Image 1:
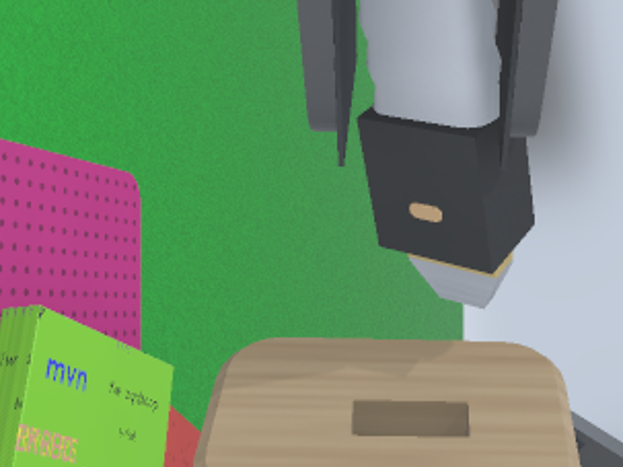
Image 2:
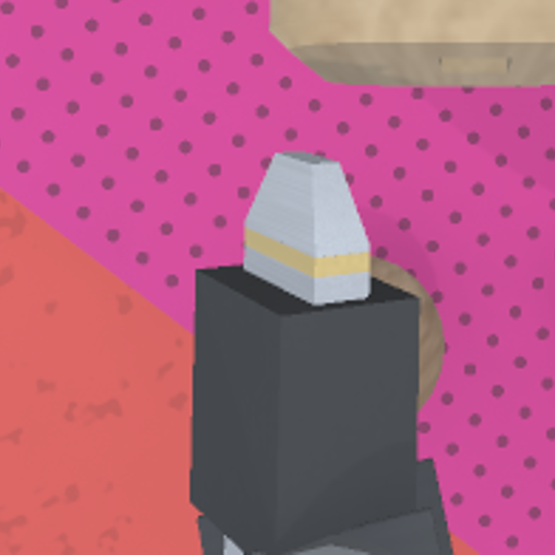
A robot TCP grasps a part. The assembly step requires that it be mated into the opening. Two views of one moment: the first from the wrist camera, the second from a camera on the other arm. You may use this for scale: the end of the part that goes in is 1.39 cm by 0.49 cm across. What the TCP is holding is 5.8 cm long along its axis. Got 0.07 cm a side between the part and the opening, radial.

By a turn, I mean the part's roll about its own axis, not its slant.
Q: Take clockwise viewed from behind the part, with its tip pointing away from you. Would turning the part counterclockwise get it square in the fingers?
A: yes
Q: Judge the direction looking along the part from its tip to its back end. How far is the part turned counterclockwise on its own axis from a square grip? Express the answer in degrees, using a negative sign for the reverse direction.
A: +31
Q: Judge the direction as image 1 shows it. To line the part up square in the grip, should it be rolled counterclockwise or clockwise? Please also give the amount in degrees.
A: 31 degrees counterclockwise
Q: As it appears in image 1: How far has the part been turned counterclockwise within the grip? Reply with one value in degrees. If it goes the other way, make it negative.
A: -31
